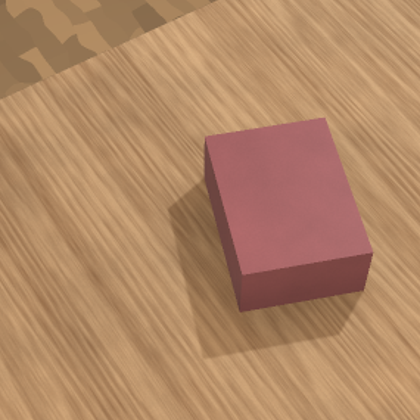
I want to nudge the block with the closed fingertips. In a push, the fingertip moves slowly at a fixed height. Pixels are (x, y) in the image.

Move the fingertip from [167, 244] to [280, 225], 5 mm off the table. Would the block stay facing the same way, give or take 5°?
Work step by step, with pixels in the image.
In the image, it goes mostly right.
The center of mass is at [283, 212]. Projected to the push's height, it's at [281, 226].
The push's line passes through the center of mass.
Pushing right, through the center of mass, slides it with almost no turn.
Answer: Yes
